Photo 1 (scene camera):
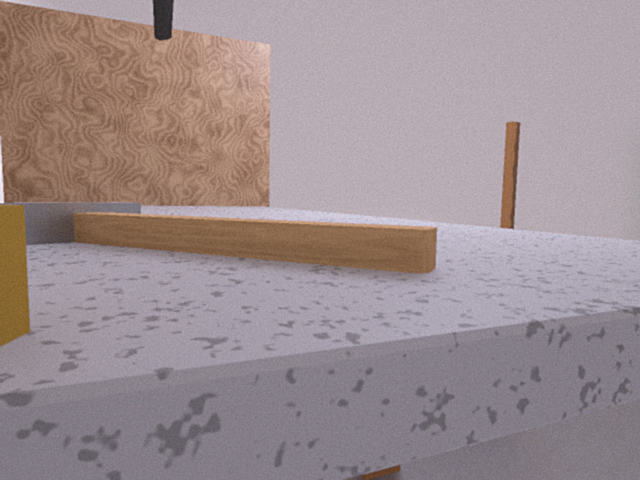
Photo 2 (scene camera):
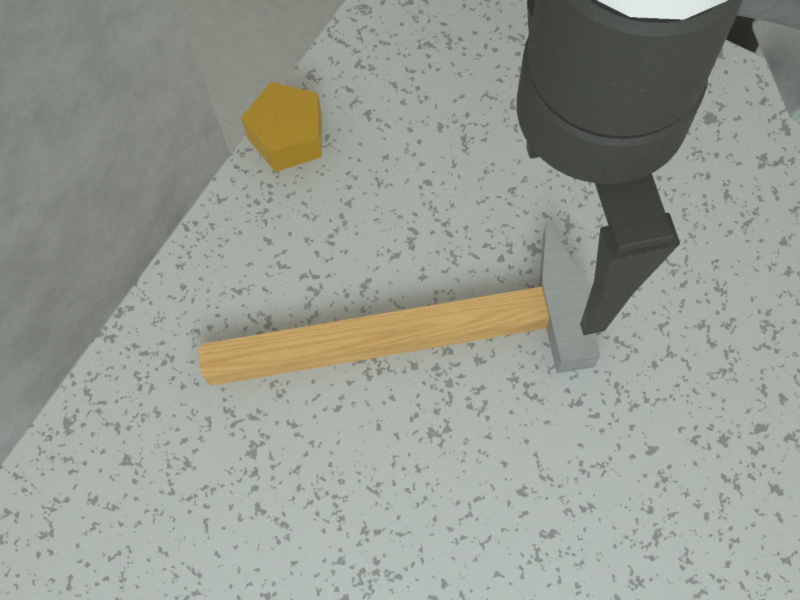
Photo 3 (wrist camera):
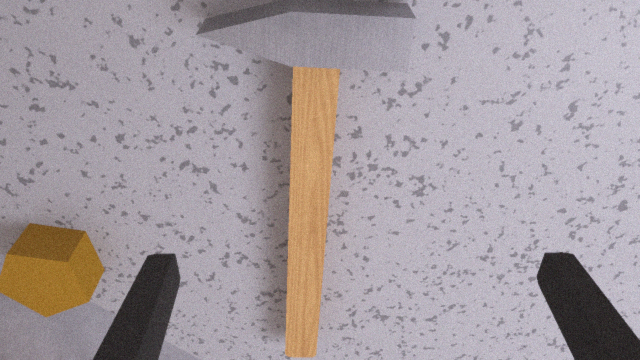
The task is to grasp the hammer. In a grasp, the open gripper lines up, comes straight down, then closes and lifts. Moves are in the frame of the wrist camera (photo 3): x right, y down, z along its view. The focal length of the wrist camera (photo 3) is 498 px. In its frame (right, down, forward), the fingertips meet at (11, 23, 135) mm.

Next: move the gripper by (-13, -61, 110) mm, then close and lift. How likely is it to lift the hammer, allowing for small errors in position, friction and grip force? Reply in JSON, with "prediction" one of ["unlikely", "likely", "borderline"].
{"prediction": "unlikely"}

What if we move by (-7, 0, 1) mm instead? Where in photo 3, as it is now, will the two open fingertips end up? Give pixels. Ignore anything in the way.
(153, 265) and (513, 264)

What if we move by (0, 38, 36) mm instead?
(208, 358) and (493, 356)

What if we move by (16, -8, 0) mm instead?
(236, 234) and (598, 233)

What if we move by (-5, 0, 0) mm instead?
(161, 266) and (523, 264)

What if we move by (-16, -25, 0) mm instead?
(116, 174) and (479, 173)
